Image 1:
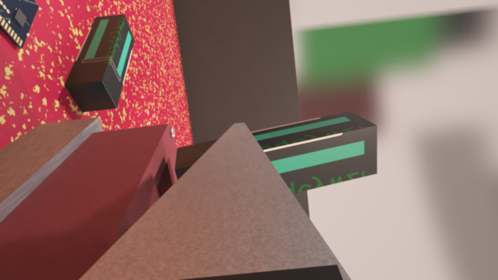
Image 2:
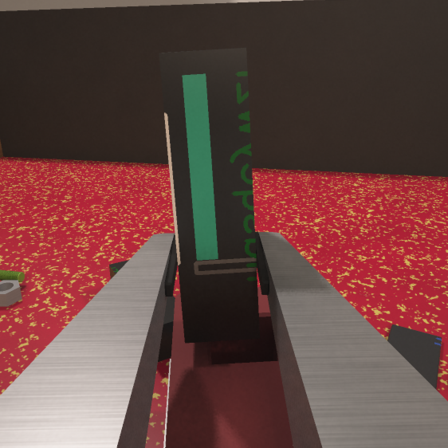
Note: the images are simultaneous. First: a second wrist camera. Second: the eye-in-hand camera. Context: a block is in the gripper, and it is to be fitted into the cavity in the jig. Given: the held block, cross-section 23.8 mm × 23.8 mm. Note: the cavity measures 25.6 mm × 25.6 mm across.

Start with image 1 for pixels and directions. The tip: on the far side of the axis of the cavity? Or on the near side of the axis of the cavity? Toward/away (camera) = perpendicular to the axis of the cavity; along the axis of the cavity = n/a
Near side
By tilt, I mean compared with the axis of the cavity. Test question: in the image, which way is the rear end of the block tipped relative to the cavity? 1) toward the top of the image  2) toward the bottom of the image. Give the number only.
1
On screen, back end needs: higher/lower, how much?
Lower, 6°
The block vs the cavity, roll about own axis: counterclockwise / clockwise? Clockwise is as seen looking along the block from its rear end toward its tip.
Clockwise
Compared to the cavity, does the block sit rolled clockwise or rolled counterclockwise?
Clockwise
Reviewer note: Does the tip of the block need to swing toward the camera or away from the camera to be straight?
The tip needs to swing 4° away from the camera.
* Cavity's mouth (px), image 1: [170, 196]
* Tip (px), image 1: [182, 181]
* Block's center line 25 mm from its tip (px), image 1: [236, 169]
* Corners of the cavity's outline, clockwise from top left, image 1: [169, 159], [179, 202], [171, 236], [158, 188]
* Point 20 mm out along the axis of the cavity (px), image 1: [212, 190]
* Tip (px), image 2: [221, 322]
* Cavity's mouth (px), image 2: [246, 335]
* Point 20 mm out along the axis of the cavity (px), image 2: [246, 286]
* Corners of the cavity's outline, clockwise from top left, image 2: [208, 316], [274, 313], [289, 357], [211, 362]
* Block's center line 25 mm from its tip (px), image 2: [217, 253]
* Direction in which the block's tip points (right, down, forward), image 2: [0.06, 0.97, 0.22]
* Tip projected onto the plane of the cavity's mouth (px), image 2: [222, 341]
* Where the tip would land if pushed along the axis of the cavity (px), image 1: [165, 183]
